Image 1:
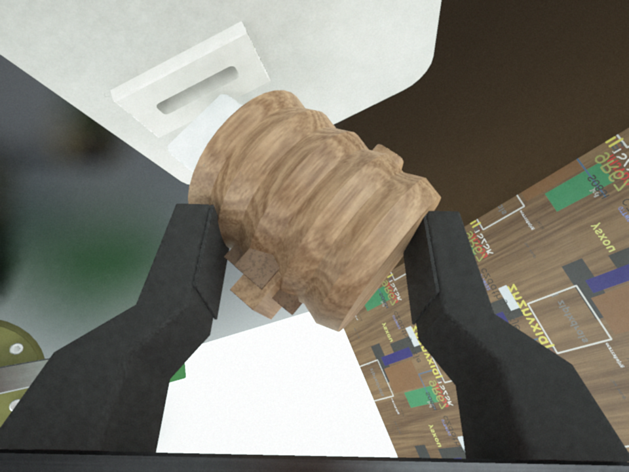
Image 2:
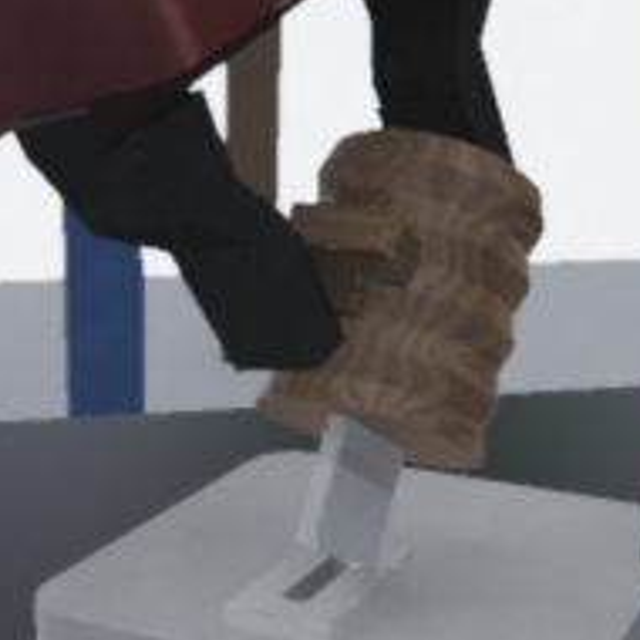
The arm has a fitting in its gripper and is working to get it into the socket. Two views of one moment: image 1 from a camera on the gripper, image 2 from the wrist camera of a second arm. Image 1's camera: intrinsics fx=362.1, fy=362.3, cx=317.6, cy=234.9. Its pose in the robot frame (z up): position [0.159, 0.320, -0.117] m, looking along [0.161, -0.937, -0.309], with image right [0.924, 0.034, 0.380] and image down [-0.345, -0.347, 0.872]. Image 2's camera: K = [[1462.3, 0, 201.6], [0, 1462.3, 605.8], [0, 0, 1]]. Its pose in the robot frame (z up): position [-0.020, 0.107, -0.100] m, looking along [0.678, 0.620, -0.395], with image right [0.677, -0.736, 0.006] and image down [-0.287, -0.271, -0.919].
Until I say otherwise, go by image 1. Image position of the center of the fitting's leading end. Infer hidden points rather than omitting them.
(197, 123)

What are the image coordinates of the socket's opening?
(198, 90)

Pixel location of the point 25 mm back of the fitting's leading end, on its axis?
(265, 173)

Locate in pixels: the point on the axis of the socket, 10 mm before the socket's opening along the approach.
(209, 120)

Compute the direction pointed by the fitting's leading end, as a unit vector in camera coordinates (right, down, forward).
[-0.77, -0.58, 0.27]

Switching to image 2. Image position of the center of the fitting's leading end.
(335, 557)

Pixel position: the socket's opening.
(321, 576)

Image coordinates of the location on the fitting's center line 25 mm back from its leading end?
(375, 406)

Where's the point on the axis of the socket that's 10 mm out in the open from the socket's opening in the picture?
(324, 518)

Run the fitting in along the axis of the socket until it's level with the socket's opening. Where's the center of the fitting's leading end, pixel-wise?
(334, 589)

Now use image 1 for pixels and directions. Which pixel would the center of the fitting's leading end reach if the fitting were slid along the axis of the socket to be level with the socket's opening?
(192, 107)

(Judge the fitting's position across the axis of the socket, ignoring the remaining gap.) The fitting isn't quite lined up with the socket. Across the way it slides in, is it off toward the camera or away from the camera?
away

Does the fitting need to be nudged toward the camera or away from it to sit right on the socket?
Toward it

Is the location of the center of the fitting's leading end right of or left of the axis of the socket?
Left

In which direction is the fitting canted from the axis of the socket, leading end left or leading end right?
Left

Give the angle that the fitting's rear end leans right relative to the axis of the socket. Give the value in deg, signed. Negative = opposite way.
27

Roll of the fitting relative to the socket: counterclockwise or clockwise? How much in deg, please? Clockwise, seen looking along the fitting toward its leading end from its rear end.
8° clockwise

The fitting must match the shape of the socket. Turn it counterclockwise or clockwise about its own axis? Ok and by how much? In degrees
8° counterclockwise

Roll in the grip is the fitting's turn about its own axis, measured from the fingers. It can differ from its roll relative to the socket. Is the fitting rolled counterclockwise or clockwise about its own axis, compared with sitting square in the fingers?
Counterclockwise

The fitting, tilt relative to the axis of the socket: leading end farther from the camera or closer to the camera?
Farther

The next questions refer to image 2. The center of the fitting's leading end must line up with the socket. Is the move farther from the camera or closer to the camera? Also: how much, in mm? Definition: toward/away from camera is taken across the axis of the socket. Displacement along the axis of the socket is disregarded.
5.6 mm farther
